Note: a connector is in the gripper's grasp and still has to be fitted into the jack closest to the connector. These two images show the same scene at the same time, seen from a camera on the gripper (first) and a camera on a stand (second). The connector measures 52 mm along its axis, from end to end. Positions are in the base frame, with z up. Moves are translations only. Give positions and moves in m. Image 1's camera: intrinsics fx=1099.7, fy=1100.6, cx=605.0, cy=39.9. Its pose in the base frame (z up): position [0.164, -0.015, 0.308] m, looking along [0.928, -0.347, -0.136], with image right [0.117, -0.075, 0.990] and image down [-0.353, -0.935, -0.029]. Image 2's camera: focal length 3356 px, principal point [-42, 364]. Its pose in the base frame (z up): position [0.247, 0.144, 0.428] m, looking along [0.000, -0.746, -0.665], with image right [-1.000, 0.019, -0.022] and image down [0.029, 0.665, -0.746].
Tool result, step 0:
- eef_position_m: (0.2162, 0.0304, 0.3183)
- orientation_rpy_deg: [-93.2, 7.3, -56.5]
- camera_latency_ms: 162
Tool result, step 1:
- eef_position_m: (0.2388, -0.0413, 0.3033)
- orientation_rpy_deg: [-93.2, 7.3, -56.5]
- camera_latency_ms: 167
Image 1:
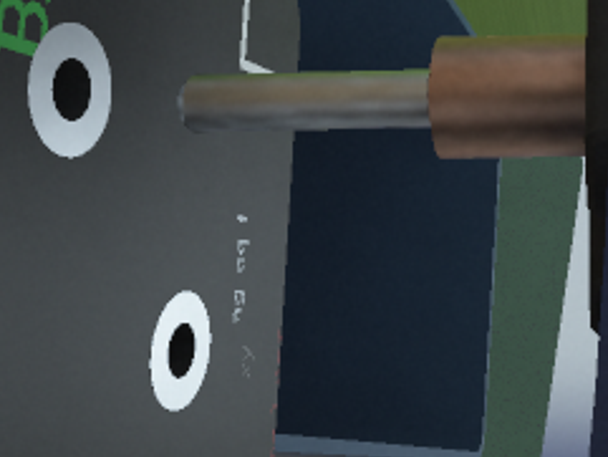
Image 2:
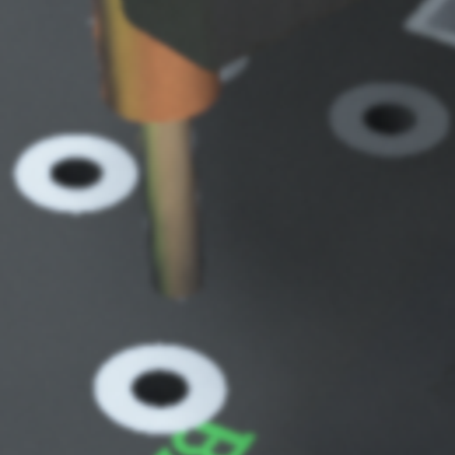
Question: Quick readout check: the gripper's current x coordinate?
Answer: 0.2388
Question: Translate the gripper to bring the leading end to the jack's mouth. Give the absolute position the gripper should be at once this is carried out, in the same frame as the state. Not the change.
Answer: (0.2401, -0.0405, 0.2940)
